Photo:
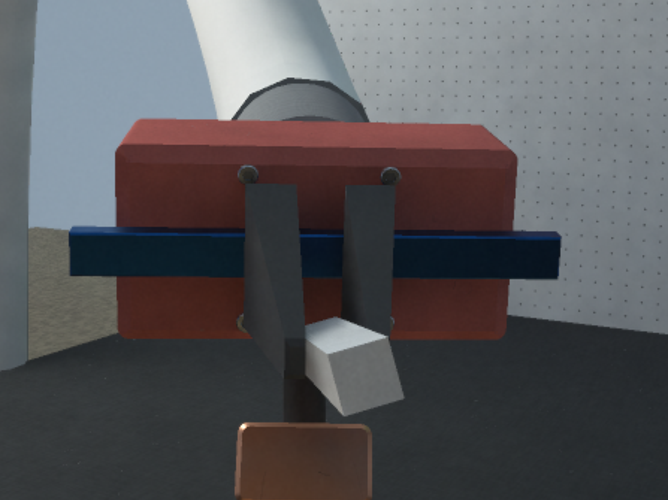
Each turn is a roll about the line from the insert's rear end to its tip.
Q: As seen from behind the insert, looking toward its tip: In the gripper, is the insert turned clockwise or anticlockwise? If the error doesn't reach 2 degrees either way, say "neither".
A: Clockwise
